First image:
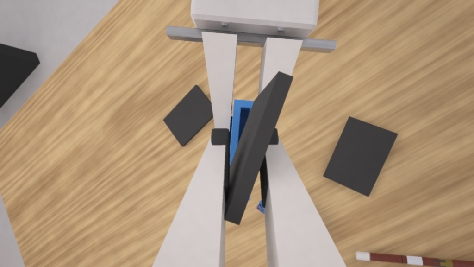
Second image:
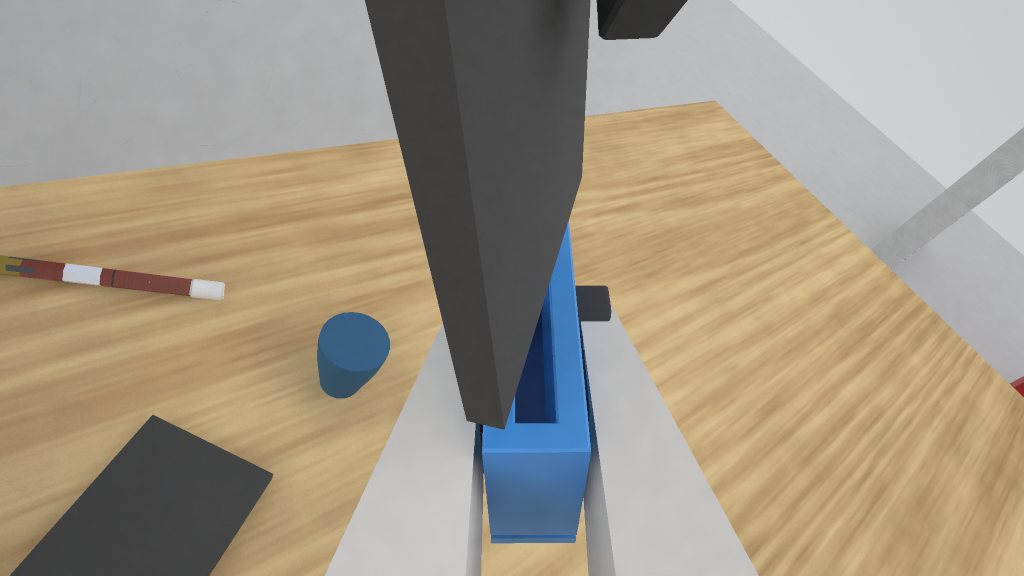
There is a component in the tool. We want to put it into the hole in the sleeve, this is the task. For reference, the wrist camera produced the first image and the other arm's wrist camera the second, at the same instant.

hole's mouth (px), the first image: (242, 150)
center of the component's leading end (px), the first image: (243, 143)
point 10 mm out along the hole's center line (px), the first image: (242, 152)
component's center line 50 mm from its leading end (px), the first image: (251, 145)
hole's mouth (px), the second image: (531, 288)
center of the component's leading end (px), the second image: (533, 281)
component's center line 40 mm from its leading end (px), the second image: (524, 53)
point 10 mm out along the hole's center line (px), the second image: (532, 247)
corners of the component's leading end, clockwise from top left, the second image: (553, 173), (582, 177), (504, 430), (466, 421)
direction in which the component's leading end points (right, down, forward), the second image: [0.05, 0.63, 0.78]
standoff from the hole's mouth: 7.2 mm
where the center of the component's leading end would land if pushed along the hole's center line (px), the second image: (532, 309)
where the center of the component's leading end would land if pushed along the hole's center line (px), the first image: (242, 142)
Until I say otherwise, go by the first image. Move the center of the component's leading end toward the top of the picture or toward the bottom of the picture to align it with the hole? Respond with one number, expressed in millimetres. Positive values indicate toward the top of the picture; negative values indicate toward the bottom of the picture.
-5.0
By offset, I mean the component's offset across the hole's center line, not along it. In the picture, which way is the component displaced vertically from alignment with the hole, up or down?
Up
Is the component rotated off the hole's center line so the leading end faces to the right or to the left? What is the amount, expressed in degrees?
left, 3°
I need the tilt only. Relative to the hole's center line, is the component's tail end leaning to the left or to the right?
right
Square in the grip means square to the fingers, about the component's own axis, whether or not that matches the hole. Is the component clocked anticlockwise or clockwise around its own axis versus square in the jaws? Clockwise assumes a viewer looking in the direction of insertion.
clockwise
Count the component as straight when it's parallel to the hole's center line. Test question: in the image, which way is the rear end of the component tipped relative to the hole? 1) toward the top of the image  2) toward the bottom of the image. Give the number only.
1
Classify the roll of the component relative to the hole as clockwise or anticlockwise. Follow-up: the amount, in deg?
clockwise, 16°
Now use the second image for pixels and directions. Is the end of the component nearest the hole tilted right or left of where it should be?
right
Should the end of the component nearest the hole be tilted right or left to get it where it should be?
left
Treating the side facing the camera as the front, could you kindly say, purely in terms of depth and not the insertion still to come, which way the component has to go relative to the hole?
Toward the back
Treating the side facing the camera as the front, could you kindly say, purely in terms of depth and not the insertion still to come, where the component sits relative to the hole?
In front of it
